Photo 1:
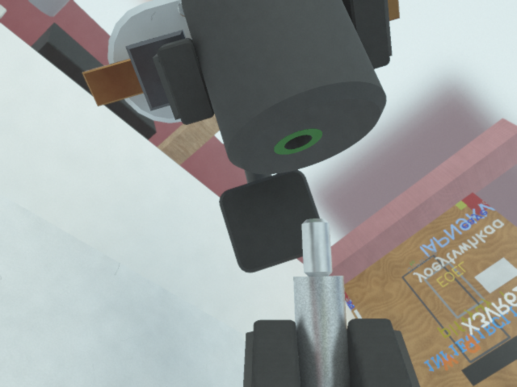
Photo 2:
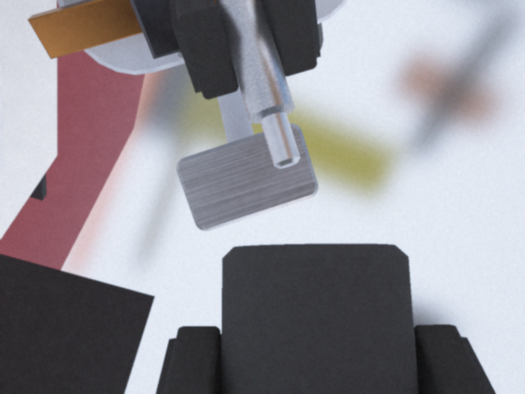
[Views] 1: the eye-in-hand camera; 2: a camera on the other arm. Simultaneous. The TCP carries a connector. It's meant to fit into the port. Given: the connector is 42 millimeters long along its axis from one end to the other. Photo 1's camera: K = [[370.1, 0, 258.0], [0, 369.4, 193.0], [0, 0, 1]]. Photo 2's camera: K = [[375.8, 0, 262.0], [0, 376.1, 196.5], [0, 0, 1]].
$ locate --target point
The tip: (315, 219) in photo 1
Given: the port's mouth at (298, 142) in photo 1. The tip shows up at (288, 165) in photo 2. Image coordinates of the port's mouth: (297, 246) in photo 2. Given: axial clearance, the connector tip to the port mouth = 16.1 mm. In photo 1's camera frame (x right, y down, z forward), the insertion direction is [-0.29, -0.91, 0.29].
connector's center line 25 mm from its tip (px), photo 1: (322, 353)
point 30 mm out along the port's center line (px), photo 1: (351, 285)
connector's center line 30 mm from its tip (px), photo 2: (245, 28)
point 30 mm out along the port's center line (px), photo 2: (294, 104)
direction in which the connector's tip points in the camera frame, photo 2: [0.29, 0.95, -0.09]
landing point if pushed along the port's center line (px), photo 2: (289, 246)
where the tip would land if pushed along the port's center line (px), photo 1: (289, 149)
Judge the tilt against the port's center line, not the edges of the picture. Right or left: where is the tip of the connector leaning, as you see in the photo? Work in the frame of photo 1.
right
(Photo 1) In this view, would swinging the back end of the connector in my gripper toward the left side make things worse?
Yes
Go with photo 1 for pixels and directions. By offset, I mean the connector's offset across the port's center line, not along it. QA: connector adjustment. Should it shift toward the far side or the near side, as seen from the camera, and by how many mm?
Near side, 2.1 mm
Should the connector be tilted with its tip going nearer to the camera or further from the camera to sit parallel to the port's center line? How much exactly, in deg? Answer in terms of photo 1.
further, 1.2°
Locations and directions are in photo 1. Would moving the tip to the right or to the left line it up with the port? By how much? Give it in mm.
right, 2.1 mm
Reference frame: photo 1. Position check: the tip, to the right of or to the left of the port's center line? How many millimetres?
left, 2.1 mm
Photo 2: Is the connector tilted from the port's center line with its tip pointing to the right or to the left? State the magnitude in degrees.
right, 15.9°
